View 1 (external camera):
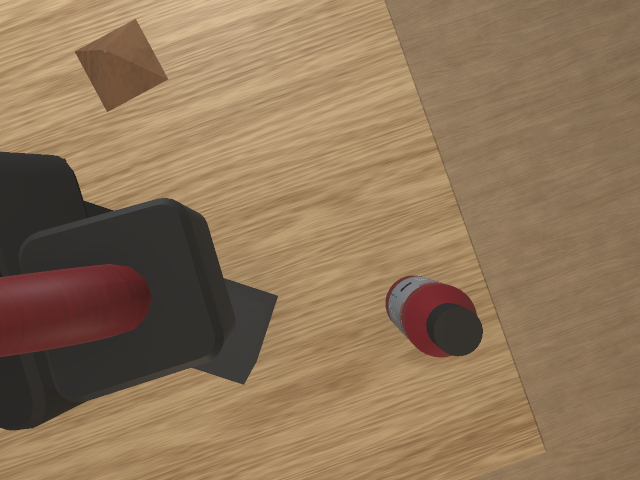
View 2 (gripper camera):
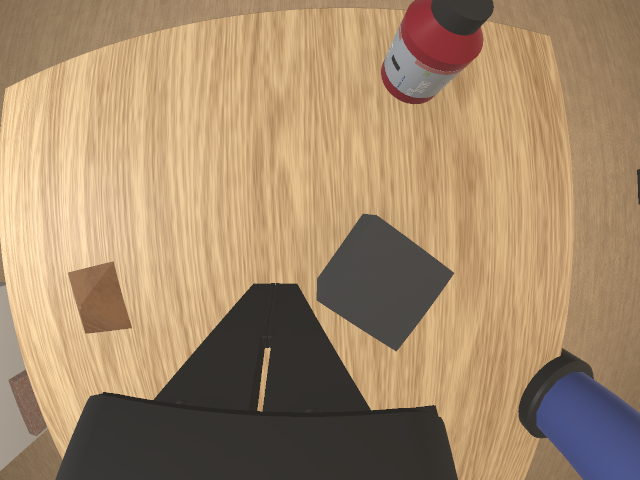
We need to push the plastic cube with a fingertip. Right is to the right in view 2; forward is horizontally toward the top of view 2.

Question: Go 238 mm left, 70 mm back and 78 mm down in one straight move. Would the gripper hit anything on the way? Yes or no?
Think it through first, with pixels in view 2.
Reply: Path of the gripper's tip: [276, 288] to [43, 328]
Height above the table: 97 mm to 19 mm
Nothing is in the way.
Answer: No
